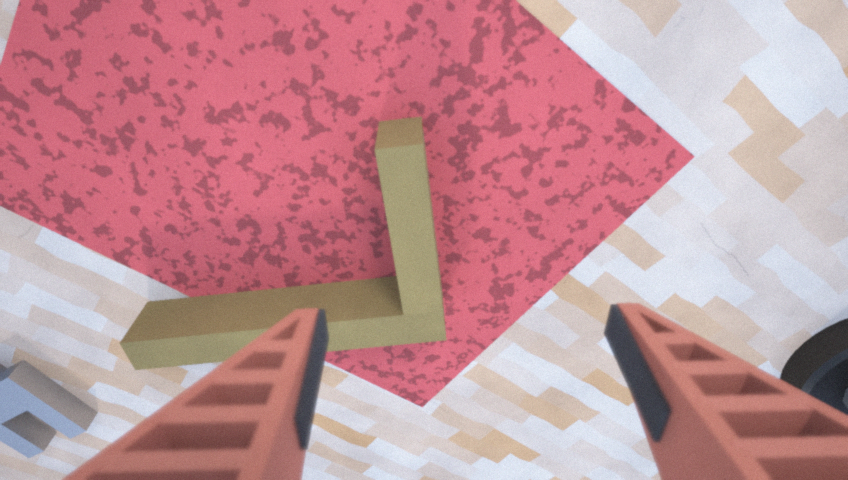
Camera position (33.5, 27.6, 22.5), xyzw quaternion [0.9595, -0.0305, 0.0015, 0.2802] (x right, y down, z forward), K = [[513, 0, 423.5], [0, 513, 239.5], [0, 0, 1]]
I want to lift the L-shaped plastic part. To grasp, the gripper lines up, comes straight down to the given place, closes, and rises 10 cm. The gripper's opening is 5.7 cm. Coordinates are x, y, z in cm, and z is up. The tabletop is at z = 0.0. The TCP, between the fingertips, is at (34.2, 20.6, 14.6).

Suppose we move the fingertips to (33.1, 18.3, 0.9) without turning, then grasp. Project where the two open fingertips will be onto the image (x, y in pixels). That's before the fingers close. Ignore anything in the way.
(353, 158) and (479, 156)

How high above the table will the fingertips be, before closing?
0.9 cm

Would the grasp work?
Yes

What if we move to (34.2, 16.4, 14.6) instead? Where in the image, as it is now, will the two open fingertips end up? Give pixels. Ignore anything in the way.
(354, 450) and (584, 445)

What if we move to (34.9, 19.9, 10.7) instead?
(377, 246) and (585, 242)

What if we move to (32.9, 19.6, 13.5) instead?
(287, 328) and (534, 324)
